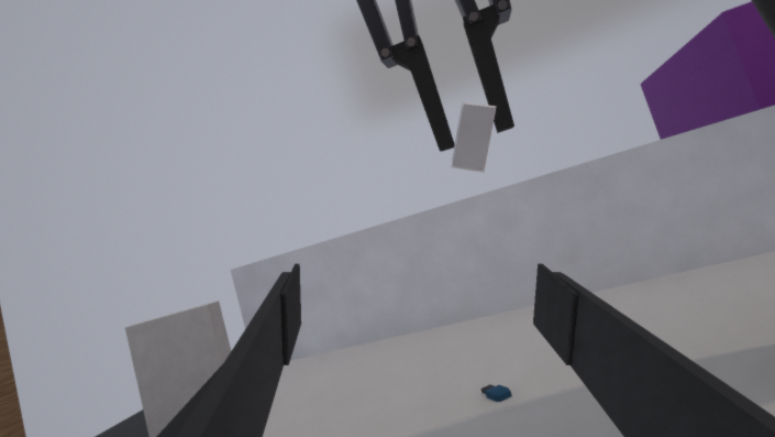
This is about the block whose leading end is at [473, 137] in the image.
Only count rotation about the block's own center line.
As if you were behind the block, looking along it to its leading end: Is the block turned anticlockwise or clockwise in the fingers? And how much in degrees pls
27° anticlockwise

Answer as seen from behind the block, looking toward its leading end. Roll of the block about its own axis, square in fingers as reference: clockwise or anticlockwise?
anticlockwise

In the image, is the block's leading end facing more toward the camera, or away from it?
toward

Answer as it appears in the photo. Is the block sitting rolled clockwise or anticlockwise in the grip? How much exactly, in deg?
27° clockwise
